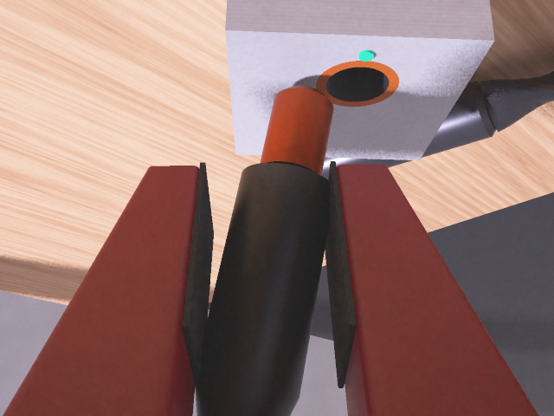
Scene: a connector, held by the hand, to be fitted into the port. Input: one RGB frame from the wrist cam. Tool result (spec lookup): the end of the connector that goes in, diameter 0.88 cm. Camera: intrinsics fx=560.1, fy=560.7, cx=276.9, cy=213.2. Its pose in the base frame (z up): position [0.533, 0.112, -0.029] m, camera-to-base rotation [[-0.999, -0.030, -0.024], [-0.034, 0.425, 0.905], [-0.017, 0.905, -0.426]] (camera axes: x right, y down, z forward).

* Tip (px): (305, 97)
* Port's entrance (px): (357, 85)
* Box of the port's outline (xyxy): [325, 66, 388, 101]
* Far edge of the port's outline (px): (356, 101)
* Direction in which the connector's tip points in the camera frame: [0.19, -0.92, 0.33]
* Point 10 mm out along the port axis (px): (359, 146)
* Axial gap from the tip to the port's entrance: 2.0 mm
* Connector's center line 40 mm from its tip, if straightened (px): (304, 382)
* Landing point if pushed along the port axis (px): (305, 85)
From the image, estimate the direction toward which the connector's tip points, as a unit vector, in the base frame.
[-0.17, -0.10, -0.98]
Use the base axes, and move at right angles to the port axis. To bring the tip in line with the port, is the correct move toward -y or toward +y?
-y
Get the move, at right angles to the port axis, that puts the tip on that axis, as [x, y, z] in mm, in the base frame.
[-7.6, -0.6, 0.1]
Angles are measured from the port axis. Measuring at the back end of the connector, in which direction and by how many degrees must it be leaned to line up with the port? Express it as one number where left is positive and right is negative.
-10°
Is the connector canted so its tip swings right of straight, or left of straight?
Right
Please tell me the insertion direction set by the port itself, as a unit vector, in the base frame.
[0.00, -0.09, -1.00]
